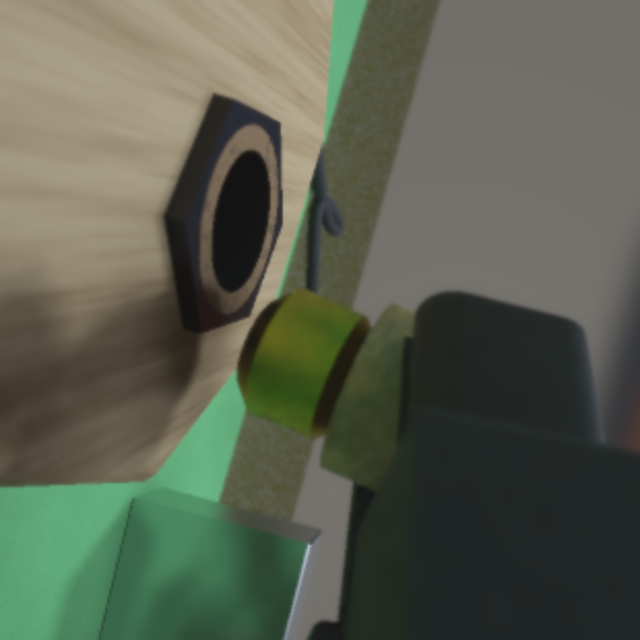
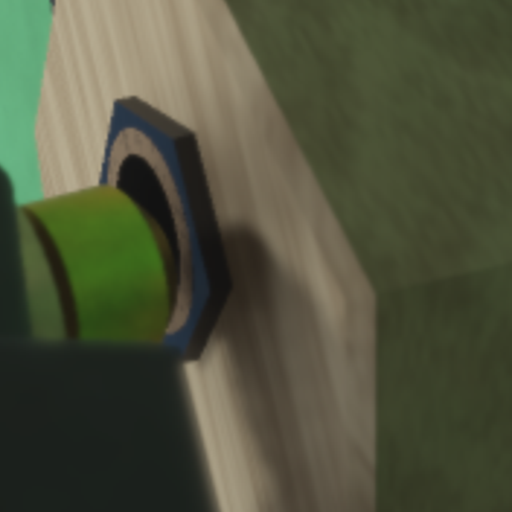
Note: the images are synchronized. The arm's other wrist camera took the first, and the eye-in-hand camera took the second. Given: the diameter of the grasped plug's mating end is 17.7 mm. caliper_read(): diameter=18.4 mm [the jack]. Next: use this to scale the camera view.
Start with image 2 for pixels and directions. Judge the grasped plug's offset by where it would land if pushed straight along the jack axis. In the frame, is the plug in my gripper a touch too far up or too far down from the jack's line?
down
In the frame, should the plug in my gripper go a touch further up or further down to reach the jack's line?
up
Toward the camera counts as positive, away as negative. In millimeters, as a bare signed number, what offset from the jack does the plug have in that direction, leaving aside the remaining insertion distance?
14
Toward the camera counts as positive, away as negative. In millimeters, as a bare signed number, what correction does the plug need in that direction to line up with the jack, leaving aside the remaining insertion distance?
-14
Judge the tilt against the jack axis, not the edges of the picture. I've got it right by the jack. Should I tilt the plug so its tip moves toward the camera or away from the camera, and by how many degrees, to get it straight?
Tip toward the camera, 8°
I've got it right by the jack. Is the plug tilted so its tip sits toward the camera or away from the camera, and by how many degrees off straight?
Tip away from the camera, 8°
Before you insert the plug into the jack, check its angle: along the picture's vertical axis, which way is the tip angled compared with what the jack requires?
Up
